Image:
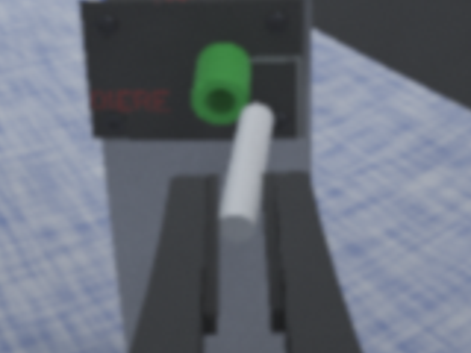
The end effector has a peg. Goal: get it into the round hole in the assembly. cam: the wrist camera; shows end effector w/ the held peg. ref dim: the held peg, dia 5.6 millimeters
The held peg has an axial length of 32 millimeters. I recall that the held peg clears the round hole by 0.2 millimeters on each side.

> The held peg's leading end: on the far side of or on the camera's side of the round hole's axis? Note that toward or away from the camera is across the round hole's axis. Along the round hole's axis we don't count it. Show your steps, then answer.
Tip at (256, 117), round hole at (220, 101)
Gap along the axis ≈ 8.5 mm
Pushed straight in, it lands at (256, 94)
Its miss has a component of 8.2 px towards the camera
Scale that way ≈ 4.45 px/mm
Offset = 8.2 / 4.45 = 1.8 mm
Answer: camera's side
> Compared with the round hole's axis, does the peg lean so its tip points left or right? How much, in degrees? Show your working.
Tip at (256, 117)
30 mm back along its center line: (237, 218)
If it were straight, that would be at (255, 218)
The difference has a component of 17.6 px left
At about 6.79 px/mm, that's 17.6 / 6.79 = 2.6 mm
Its tail end leans asin(2.6 / 30) = 5° that way, so its tip points right
Answer: 5° right
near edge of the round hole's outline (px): (221, 88)
